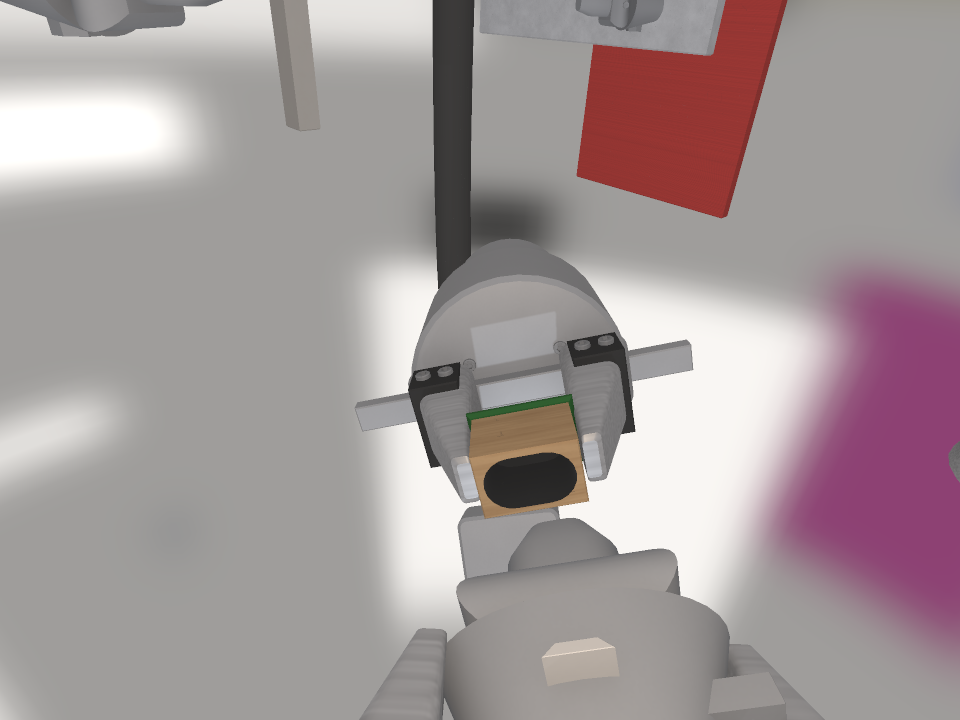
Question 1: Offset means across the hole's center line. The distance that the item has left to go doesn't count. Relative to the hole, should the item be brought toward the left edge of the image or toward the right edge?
It should be brought toward the left edge.

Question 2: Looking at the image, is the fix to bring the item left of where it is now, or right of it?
The fix is to bring it left.

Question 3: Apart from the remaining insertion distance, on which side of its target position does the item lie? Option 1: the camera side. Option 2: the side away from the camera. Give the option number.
2

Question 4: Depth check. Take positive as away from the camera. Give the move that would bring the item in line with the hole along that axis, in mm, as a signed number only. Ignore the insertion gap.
-2

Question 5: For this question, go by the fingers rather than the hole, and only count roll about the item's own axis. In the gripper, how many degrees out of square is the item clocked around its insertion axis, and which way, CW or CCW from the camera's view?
14° CCW

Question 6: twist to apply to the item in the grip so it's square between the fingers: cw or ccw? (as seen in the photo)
cw
